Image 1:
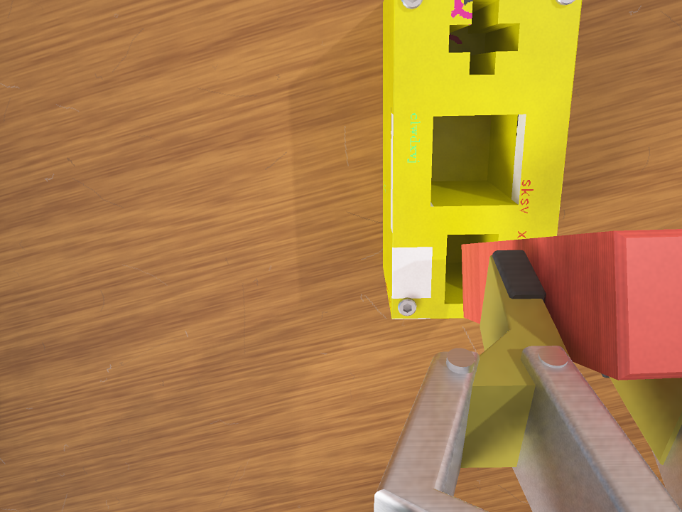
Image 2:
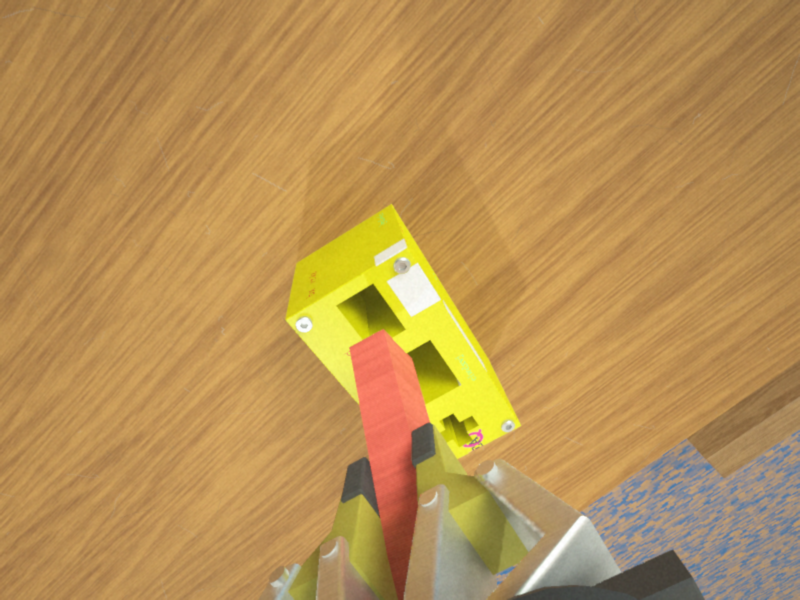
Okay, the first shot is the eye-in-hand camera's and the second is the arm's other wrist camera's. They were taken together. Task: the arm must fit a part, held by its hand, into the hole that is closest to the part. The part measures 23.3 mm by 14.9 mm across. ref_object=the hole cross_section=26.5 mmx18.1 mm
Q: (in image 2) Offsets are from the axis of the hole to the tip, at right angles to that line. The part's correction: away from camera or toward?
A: Toward the camera.

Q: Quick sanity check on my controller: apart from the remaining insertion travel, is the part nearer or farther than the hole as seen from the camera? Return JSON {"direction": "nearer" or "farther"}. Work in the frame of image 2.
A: {"direction": "farther"}

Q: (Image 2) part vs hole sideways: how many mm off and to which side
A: 1.8 mm, right

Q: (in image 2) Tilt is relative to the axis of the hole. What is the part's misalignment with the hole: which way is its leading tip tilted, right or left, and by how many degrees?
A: Left, 4 degrees

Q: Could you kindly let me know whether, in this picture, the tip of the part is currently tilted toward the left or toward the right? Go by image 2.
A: The tip is tilted toward the left.

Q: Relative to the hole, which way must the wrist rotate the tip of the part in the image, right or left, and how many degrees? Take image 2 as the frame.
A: Right, 4 degrees

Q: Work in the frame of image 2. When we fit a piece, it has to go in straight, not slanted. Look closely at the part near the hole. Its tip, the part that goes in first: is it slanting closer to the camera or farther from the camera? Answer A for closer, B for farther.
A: A

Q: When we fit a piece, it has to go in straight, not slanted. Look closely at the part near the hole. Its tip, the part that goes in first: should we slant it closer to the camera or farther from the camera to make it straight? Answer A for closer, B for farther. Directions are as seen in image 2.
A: B
